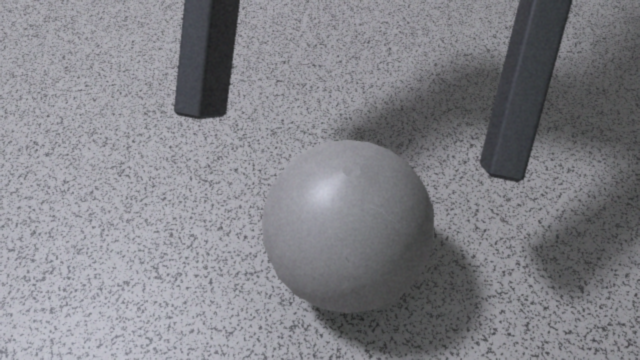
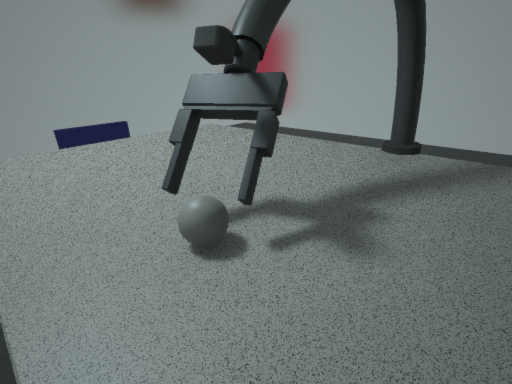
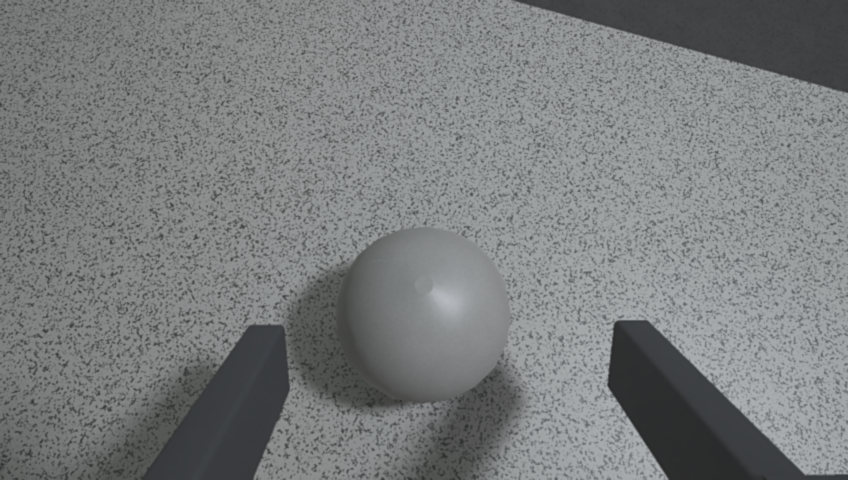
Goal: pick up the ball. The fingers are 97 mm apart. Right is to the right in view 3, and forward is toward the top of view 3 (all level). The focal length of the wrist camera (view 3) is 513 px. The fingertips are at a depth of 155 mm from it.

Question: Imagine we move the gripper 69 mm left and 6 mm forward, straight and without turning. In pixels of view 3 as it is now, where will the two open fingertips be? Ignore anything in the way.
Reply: (63, 336) and (382, 332)

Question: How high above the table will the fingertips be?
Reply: 51 mm

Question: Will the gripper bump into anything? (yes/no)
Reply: yes
